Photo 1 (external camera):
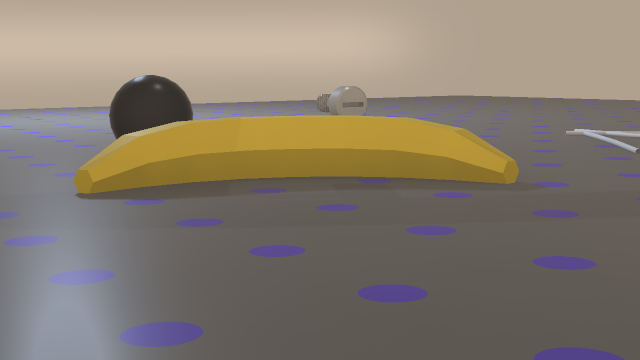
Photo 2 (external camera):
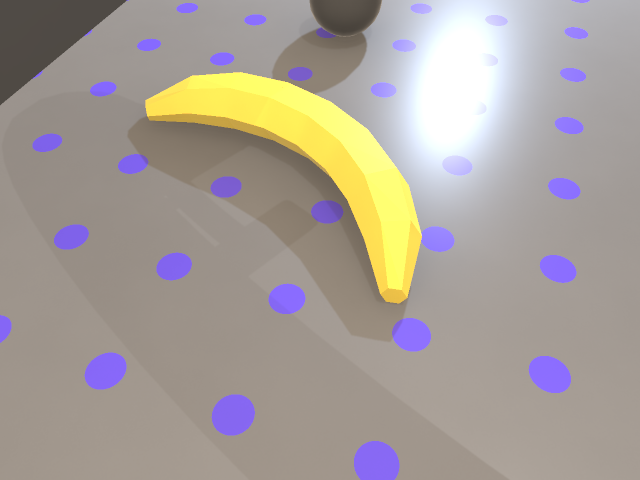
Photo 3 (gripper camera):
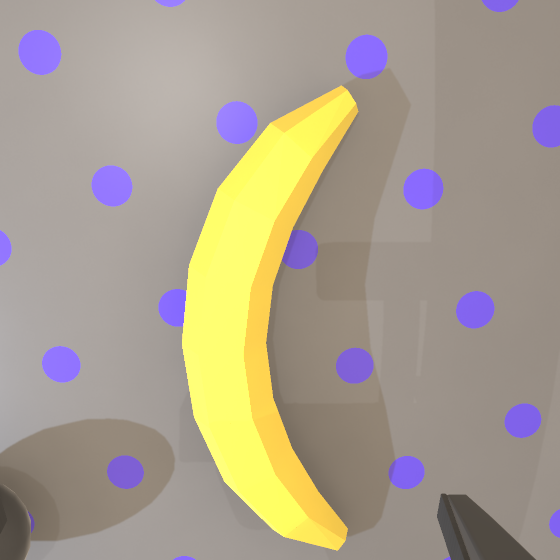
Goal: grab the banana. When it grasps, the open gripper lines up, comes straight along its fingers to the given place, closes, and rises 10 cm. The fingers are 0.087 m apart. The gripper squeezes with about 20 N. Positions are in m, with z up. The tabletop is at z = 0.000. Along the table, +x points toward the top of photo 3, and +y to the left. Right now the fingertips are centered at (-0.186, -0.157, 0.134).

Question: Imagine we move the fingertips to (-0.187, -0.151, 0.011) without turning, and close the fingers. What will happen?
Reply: It's held firmly, and lifts cleanly.

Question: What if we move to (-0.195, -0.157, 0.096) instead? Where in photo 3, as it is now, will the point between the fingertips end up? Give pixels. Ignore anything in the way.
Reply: (235, 453)

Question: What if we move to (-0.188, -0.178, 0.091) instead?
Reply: (312, 422)

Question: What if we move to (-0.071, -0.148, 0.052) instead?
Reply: (207, 13)
